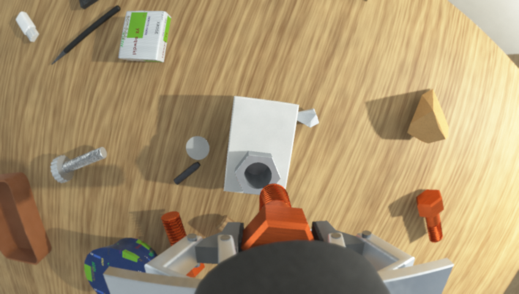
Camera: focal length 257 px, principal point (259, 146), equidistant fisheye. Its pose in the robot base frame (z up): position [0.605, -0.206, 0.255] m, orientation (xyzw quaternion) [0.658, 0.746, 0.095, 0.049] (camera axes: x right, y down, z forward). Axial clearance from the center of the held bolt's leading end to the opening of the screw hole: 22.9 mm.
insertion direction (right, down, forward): [-0.05, -0.21, 0.98]
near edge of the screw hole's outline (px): (255, 162)
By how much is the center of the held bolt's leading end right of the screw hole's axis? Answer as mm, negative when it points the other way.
8
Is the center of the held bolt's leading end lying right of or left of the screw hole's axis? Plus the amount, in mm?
8 mm right
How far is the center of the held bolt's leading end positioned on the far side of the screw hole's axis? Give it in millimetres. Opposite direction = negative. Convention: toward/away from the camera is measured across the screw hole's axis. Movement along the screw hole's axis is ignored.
9
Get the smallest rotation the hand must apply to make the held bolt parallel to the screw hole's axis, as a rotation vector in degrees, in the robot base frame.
[-3, 0, 0]
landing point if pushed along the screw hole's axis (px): (270, 184)
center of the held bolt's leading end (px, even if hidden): (273, 196)
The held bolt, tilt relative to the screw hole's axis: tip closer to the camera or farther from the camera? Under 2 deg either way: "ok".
ok
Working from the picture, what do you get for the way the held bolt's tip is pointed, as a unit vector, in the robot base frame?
[0.01, 0.05, -1.00]
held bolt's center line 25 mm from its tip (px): (275, 212)
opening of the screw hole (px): (257, 175)
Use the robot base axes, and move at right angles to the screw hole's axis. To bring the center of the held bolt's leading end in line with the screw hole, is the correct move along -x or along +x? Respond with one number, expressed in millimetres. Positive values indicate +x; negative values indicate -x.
-6
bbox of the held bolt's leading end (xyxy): [260, 184, 286, 208]
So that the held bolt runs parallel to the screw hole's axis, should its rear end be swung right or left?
right
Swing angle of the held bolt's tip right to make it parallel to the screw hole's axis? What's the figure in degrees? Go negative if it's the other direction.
-3
